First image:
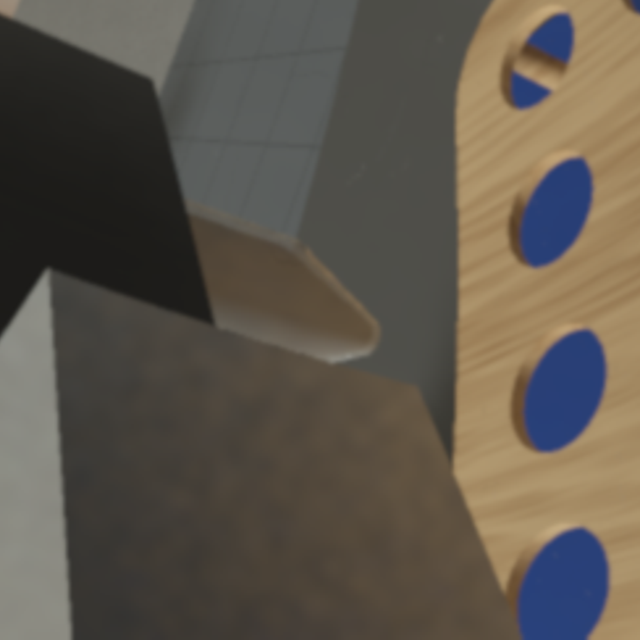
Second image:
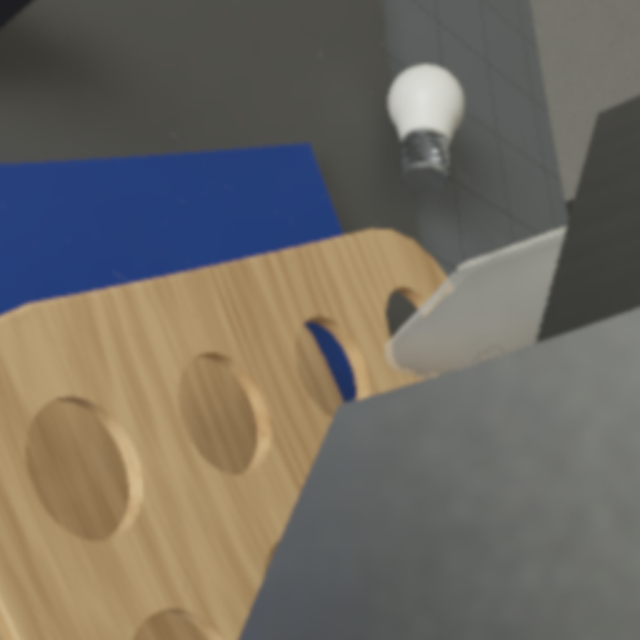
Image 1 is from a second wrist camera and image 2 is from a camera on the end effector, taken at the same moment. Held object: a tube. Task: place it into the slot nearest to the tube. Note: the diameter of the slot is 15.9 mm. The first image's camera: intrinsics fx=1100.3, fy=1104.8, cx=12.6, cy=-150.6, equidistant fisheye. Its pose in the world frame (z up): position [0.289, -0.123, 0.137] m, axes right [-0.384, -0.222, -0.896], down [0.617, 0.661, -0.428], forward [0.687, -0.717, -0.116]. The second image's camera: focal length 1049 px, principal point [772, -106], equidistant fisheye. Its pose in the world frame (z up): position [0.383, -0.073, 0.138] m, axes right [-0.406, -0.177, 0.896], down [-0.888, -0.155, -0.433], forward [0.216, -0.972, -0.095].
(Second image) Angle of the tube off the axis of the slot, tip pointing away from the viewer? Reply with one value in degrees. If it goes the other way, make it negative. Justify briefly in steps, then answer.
If it were straight, the tube would be seen about 56° from end-on
It's seen about 53° from end-on
Its tail end leans 56 - 53 = 3° toward the viewer, so its tip points away from the viewer
Answer: 3
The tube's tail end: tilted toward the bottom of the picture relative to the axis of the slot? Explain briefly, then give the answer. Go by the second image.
Tip at [396, 356]
10 mm back along its center line: [467, 335]
If it were straight, that would be at [468, 331]
The difference has a component of 3.3 px toward the bottom of the picture
At about 9.39 px/mm, that's 3.3 / 9.39 = 0.4 mm
Its tail end leans asin(0.4 / 10) = 2° that way, so its tip points toward the top of the picture
Answer: Yes
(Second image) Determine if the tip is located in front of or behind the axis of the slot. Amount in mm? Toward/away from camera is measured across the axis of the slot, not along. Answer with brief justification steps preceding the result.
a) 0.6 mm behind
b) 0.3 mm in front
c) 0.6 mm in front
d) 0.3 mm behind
The second image: tip at [396, 356], slot at [225, 413]
The first image: tip at [368, 337], slot at [557, 388]
Let g be the gap along the axis, d the offset away from the second image's camera, and s the offset downward in the second image
s ≈ -0.3 mm
In the second image it looks 20.2 mm out along the axis: 0.72 g + 0.7 d = 20.2
In the first image it looks 0.7 mm across the axis (down is positive): -0.9 d - 0.44 s = 0.7
Solving: g = 28.7 mm, d = -0.6 mm
Answer: c
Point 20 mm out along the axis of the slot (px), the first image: [433, 350]
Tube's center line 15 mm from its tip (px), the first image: [253, 302]
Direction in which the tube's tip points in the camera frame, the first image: [0.89, 0.41, 0.17]
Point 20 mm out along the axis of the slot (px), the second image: [341, 377]
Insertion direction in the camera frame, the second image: [-0.90, 0.43, 0.09]
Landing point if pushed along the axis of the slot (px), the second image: [221, 412]
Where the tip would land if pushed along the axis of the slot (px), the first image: [555, 394]
